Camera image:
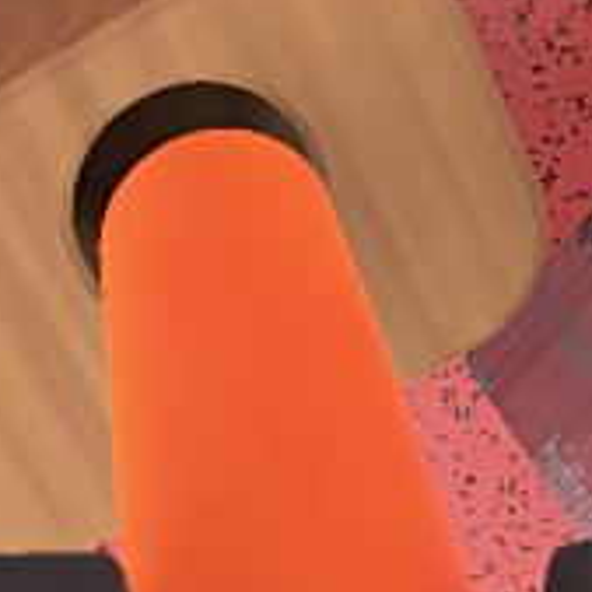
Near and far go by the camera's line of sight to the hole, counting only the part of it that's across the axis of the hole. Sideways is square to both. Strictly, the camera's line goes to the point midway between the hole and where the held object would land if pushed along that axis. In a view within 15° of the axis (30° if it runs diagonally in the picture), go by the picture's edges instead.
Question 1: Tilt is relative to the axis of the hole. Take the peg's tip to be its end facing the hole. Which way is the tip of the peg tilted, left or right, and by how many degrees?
Right, 4 degrees

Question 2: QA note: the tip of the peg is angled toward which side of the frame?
Right

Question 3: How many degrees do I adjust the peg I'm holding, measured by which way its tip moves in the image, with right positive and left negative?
-4°

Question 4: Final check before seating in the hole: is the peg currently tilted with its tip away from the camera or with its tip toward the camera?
It is tilted with its tip 2° away from the camera.
